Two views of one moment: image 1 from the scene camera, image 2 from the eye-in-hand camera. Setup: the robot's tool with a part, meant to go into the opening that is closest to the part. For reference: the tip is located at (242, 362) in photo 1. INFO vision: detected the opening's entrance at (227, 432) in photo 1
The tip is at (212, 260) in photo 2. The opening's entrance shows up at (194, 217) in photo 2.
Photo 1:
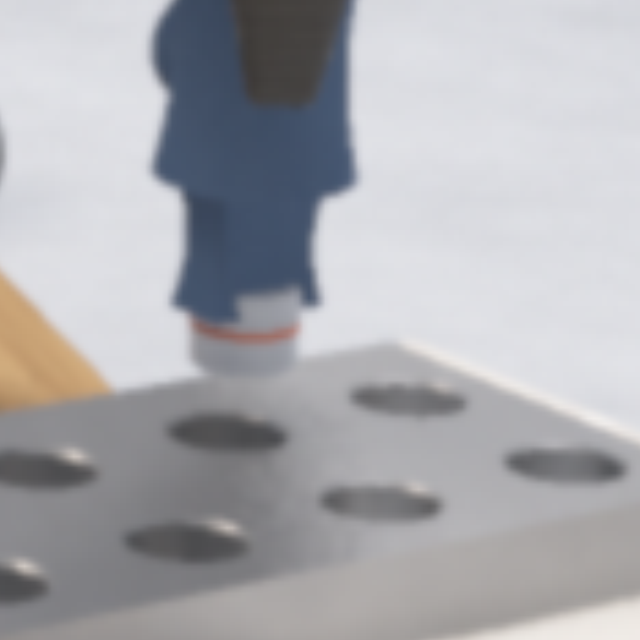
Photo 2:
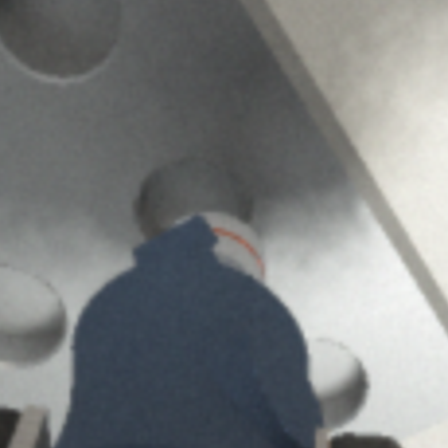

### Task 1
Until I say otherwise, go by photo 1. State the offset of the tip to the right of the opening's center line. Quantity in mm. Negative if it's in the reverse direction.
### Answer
1.3

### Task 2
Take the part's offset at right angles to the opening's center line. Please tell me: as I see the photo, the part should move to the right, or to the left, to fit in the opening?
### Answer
To the left

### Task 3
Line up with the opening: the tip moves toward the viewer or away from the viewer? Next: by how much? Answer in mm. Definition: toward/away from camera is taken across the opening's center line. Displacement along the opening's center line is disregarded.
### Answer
Toward, 3.2 mm

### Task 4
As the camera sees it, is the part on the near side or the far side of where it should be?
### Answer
the far side
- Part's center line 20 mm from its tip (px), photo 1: (252, 203)
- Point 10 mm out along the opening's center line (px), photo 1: (232, 353)
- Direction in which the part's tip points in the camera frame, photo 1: [-0.02, 0.94, 0.34]
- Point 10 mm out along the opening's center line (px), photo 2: (184, 255)
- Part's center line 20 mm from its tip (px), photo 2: (194, 347)
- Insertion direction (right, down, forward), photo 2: [-0.01, -0.55, 0.84]
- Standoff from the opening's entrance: 8.0 mm
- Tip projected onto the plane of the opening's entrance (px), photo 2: (218, 231)
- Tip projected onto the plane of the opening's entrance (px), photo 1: (238, 424)
